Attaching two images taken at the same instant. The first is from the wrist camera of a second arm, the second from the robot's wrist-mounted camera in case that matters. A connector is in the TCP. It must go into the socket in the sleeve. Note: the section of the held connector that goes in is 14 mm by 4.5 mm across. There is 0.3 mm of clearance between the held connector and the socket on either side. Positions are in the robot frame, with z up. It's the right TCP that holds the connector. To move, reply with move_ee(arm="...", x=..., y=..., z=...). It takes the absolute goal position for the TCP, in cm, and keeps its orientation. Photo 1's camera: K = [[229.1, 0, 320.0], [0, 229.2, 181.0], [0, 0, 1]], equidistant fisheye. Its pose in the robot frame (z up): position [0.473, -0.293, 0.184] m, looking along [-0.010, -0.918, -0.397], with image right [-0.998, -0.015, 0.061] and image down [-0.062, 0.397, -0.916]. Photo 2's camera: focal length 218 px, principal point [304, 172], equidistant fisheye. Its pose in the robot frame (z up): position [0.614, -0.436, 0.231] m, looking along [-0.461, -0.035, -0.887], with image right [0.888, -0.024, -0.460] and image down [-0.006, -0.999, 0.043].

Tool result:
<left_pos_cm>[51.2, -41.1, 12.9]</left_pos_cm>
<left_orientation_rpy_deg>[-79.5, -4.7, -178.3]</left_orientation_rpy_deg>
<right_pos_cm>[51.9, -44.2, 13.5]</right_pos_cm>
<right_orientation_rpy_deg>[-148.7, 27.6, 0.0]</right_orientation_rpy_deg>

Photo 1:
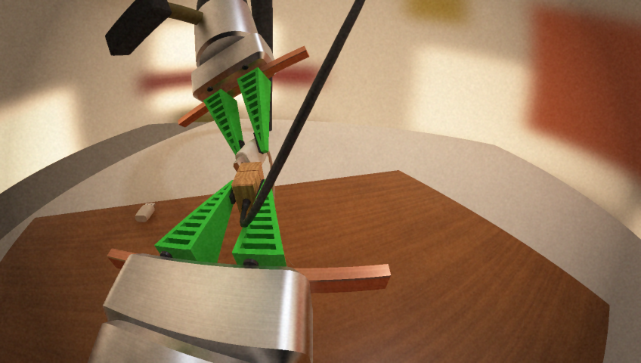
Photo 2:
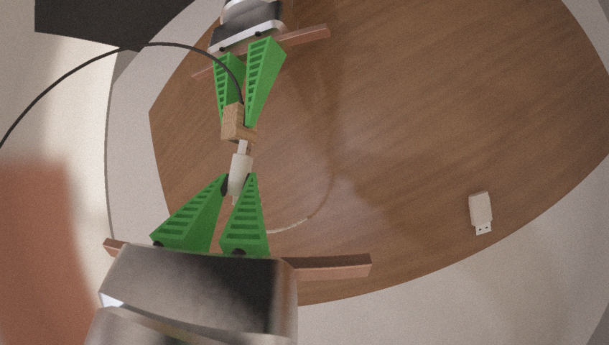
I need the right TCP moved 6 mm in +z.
move_ee(arm="right", x=51.9, y=-44.2, z=14.1)
